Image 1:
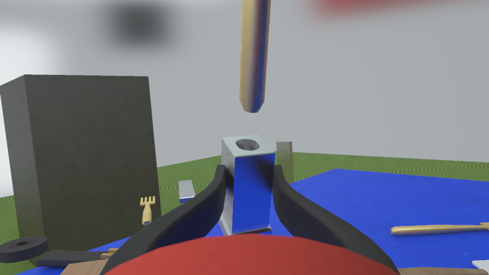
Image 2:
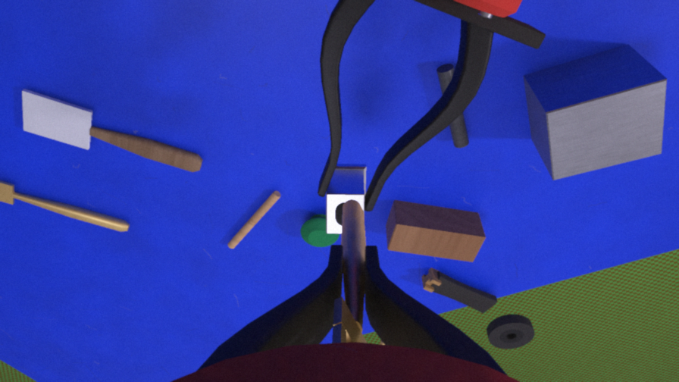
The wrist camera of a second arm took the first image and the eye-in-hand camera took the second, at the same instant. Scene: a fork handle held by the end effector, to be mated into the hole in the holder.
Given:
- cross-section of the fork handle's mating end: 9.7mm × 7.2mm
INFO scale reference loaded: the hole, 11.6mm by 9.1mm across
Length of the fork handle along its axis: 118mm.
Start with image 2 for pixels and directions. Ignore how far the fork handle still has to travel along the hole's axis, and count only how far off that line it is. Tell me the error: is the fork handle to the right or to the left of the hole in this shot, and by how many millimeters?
To the right, 3.2 millimeters
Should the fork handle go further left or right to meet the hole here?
left
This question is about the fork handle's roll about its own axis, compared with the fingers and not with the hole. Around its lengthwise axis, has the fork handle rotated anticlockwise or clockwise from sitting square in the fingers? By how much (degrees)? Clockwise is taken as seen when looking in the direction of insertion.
26° anticlockwise
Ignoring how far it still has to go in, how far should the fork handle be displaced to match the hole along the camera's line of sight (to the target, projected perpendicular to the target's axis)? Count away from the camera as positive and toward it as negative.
+10.9 mm
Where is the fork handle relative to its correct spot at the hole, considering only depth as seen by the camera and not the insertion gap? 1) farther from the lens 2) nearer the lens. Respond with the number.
2
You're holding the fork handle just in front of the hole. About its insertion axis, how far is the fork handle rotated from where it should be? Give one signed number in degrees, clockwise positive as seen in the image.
-26°
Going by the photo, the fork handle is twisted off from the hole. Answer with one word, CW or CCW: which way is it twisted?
CCW
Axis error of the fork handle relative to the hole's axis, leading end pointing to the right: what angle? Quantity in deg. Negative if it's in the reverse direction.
-1
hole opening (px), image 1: (247, 144)
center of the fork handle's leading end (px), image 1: (251, 110)
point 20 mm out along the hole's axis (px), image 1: (250, 97)
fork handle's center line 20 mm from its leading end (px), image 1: (253, 53)
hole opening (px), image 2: (345, 214)
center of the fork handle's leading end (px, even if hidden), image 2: (353, 207)
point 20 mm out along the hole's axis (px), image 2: (344, 233)
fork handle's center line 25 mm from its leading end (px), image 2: (353, 233)
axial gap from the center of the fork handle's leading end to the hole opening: 18.5 mm
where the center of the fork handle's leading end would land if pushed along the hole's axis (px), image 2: (353, 191)
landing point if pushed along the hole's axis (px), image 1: (248, 157)
